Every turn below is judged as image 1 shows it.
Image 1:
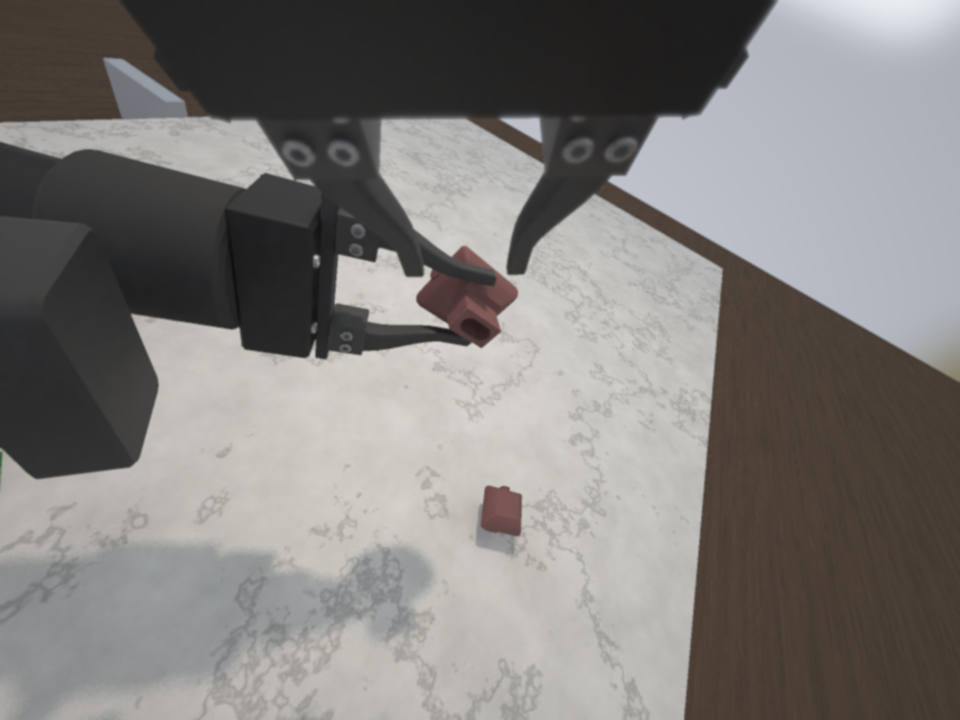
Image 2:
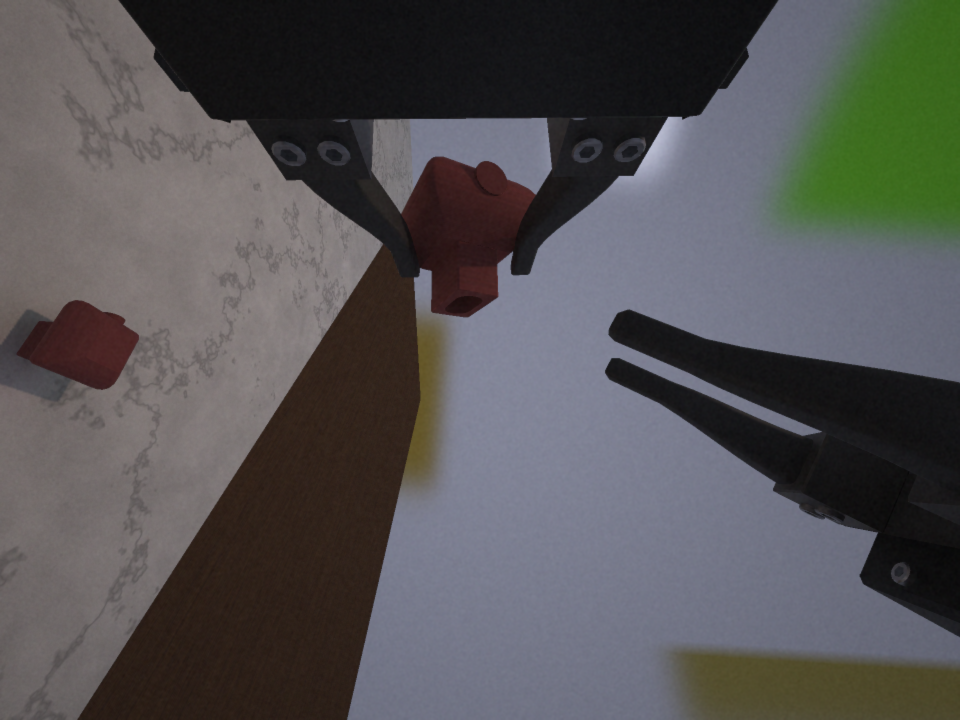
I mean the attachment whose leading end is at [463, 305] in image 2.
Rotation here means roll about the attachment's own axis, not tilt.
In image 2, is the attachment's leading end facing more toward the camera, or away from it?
Toward
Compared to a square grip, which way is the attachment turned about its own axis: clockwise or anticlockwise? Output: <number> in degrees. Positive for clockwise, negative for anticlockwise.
+26
